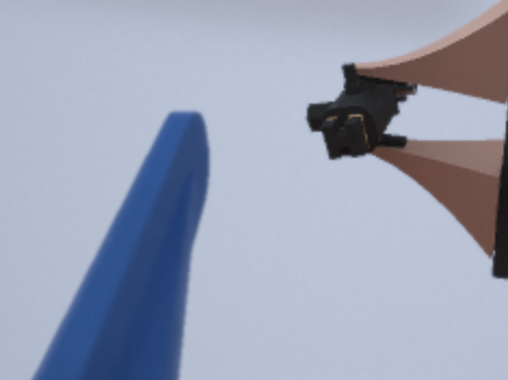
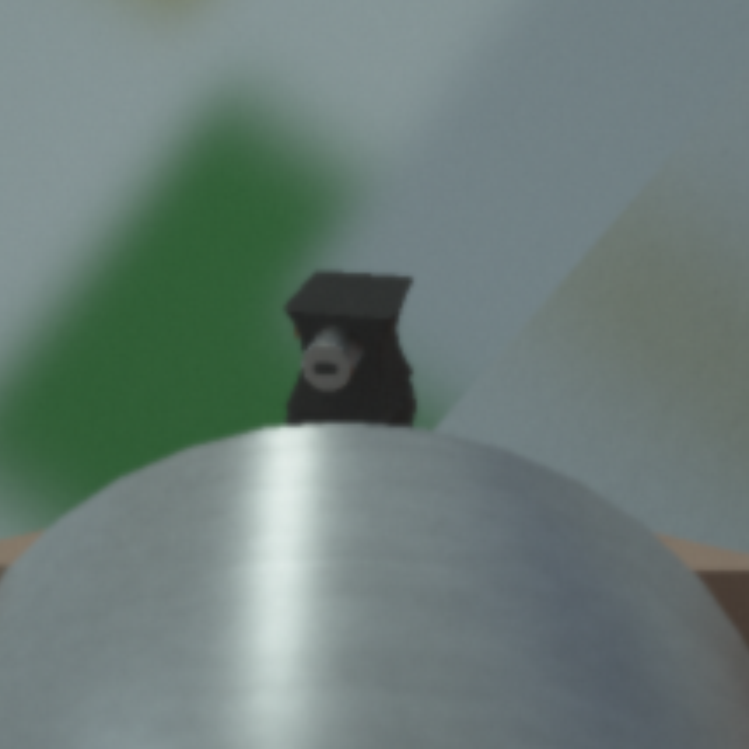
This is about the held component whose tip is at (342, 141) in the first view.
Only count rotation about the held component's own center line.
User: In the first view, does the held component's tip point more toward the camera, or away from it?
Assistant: toward

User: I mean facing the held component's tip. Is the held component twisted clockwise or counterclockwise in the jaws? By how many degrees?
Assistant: counterclockwise, 13 degrees
